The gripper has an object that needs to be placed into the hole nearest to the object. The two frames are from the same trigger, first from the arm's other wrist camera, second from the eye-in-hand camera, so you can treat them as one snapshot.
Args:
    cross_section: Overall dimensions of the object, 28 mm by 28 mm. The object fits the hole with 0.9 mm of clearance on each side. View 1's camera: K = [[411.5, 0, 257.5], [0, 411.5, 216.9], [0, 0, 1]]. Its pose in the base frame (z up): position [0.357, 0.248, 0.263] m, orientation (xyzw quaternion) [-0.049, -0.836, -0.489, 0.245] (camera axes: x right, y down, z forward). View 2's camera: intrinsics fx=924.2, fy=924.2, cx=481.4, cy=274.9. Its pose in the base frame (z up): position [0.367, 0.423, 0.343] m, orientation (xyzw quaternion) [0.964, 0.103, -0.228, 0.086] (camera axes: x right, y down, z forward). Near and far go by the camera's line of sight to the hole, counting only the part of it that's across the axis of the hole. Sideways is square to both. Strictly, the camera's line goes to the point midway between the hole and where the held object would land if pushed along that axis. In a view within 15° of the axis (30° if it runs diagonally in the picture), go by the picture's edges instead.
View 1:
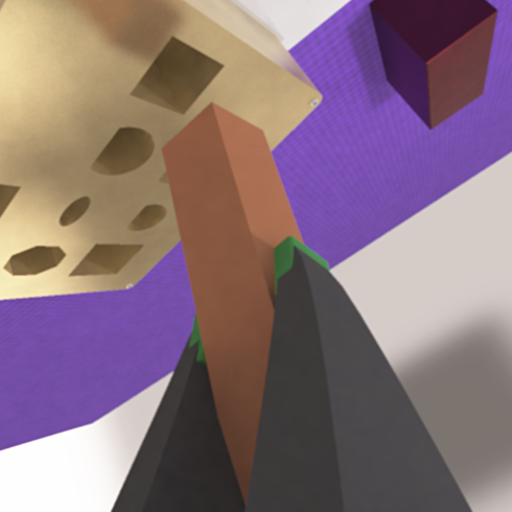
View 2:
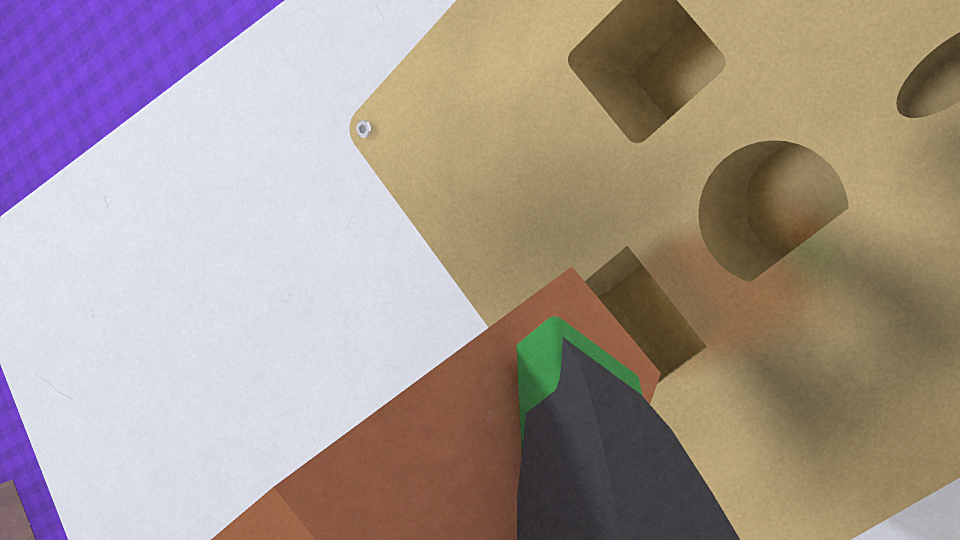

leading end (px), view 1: (213, 139)
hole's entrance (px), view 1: (178, 79)
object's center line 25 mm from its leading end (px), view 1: (229, 193)
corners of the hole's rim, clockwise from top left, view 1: (172, 35), (224, 65), (183, 115), (129, 94)
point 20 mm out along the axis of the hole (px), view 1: (197, 113)
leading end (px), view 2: (564, 360)
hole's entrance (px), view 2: (619, 332)
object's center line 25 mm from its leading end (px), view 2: (538, 391)
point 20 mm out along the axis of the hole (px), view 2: (590, 348)
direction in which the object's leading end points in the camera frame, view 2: [0.27, -0.14, 0.95]
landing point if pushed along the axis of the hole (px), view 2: (618, 331)
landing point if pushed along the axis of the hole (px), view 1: (179, 79)
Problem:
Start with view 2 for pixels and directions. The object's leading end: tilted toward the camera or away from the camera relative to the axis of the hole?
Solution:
away
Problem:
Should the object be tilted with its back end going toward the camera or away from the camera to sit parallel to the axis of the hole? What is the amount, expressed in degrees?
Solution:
10° away
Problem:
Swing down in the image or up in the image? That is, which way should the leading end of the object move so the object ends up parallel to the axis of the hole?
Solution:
down
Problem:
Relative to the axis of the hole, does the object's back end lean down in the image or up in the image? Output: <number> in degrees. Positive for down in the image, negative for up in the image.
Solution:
7
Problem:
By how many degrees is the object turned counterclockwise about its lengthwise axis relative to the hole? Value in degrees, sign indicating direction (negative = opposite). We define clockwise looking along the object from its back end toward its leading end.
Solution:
0
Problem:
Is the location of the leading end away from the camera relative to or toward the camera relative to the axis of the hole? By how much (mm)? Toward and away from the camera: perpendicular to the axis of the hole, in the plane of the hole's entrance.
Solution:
0 mm
